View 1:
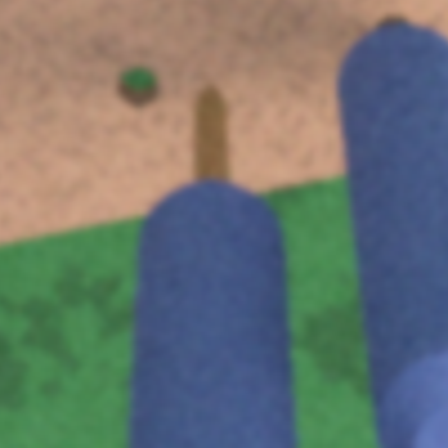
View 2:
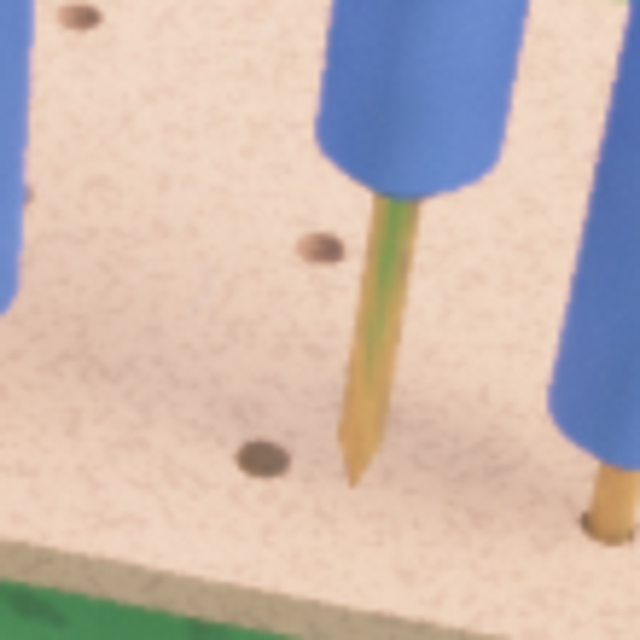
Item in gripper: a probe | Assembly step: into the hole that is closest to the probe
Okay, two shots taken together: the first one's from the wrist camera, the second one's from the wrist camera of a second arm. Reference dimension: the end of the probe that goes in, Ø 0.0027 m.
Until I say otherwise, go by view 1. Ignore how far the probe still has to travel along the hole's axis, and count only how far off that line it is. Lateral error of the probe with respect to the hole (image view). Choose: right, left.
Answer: Right
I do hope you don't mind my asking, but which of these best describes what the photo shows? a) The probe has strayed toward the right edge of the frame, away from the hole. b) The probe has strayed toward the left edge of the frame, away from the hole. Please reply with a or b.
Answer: a
